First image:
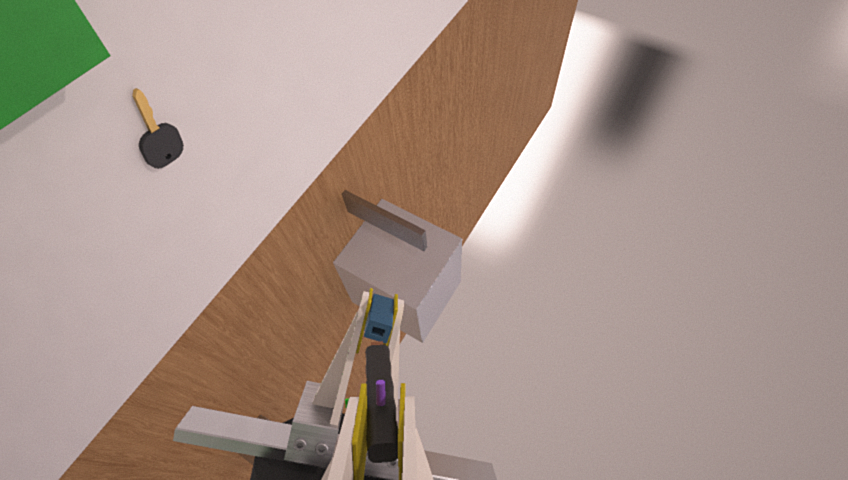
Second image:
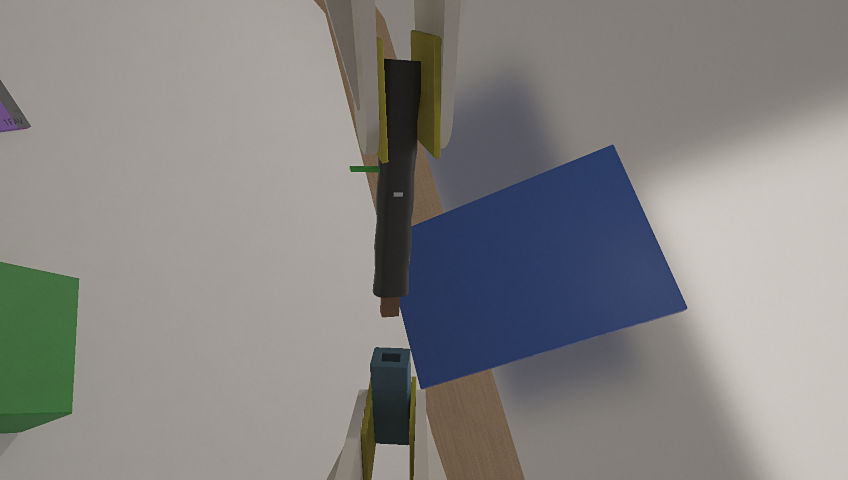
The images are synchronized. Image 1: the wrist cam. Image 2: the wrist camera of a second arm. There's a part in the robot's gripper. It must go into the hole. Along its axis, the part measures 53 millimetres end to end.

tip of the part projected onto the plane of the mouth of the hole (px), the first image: (378, 329)
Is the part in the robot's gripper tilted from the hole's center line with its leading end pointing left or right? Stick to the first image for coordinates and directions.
left
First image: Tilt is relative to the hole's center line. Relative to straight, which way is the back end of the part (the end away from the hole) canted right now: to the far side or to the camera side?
Camera side
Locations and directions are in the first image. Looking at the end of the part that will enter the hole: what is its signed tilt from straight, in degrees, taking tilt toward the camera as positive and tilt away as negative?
-3°
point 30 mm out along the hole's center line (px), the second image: (385, 236)
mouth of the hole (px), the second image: (390, 357)
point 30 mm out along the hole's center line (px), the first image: (372, 381)
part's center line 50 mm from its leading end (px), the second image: (400, 75)
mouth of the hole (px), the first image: (378, 331)
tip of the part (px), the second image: (389, 314)
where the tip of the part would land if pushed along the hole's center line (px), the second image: (391, 354)
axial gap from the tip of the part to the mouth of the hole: 10.7 mm
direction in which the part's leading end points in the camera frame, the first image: [-0.12, -0.24, 0.96]
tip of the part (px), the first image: (377, 344)
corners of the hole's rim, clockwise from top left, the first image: (373, 326), (385, 330), (382, 337), (370, 333)
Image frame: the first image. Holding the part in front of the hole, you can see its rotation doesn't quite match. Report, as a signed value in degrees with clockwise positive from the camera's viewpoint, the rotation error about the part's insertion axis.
-19 degrees
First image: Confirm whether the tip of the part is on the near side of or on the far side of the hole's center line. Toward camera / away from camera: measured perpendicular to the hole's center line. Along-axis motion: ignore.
near side
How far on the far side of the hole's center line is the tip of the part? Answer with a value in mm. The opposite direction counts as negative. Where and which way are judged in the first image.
-1.1
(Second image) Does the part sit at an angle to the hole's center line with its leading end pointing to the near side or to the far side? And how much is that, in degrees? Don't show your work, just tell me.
near side, 3°
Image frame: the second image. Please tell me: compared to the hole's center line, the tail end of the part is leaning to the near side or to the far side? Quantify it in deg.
far side, 3°
